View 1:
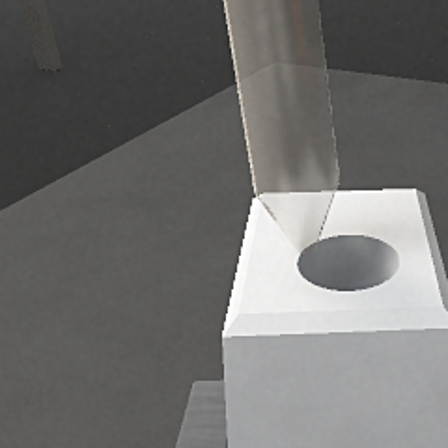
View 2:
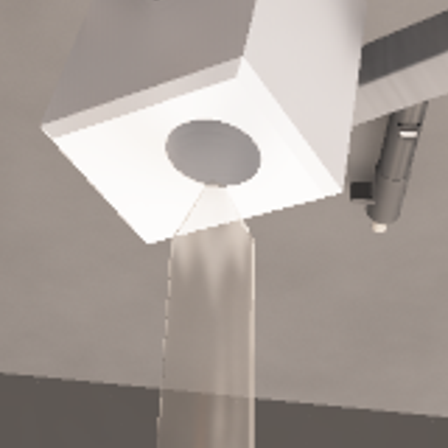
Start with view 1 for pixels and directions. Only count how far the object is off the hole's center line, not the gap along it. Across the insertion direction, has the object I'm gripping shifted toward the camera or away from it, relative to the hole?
It has shifted away from the camera.

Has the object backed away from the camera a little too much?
Yes

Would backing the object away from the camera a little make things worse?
Yes

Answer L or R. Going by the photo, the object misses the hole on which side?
L

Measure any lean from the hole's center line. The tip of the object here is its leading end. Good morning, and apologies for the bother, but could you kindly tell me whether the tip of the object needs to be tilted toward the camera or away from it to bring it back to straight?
Toward

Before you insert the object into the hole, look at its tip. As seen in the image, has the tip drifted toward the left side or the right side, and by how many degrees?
The right side, 5 degrees

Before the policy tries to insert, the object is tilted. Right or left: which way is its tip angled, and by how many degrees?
Right, 5 degrees

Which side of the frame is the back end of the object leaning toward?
Left
